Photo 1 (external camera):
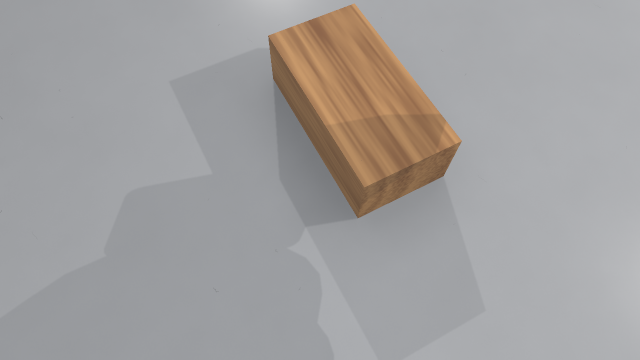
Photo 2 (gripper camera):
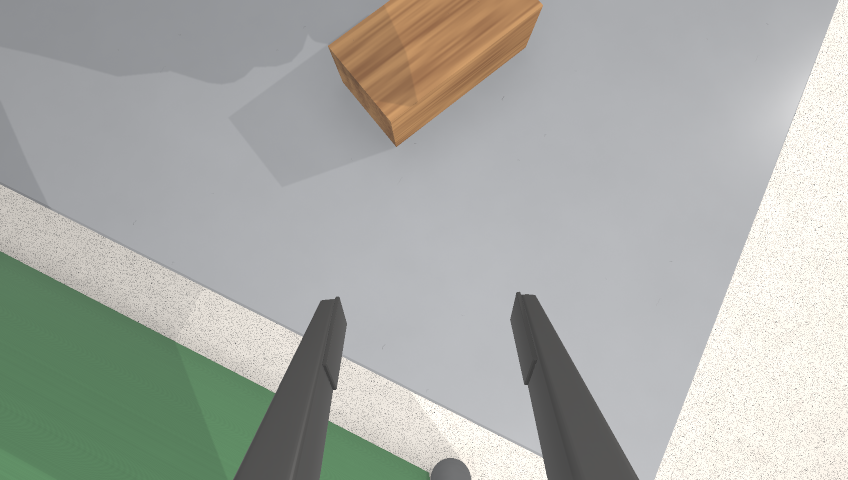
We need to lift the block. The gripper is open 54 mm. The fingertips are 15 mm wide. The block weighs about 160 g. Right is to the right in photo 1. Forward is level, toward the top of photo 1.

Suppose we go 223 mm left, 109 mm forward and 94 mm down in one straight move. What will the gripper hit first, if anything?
The block
